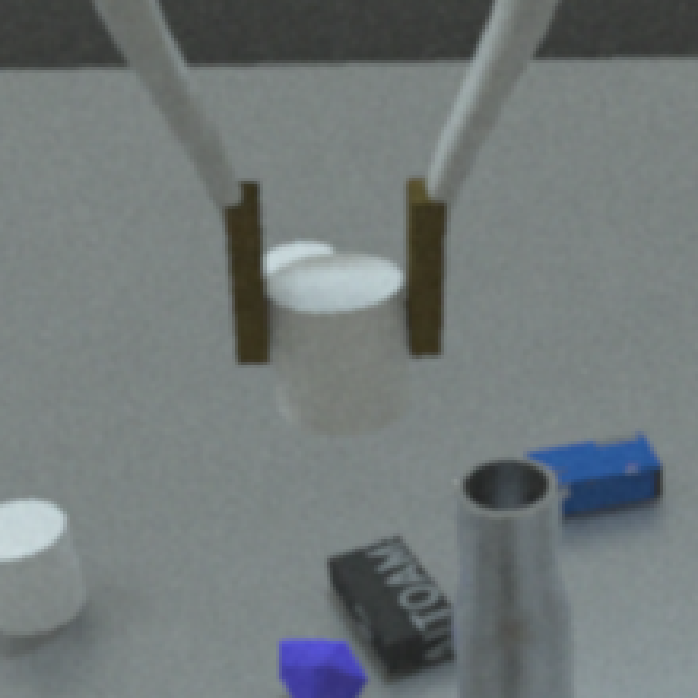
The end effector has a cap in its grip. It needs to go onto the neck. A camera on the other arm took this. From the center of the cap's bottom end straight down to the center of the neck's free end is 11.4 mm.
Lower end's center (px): (346, 402)
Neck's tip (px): (506, 485)
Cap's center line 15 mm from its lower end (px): (338, 330)
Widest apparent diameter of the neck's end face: 105 px
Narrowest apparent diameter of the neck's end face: 62 px
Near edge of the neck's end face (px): (511, 517)
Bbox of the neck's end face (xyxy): [453, 454, 558, 517]
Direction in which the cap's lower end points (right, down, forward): [0.00, 0.83, 0.56]
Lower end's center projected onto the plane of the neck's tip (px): (352, 452)

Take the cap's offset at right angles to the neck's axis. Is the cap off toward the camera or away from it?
away

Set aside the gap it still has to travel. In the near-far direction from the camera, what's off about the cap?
It's too far from the camera.

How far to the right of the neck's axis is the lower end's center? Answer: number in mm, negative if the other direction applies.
-28

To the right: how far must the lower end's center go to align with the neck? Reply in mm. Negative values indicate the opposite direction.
28

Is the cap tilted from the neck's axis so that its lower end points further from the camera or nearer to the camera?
Nearer
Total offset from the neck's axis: 32 mm
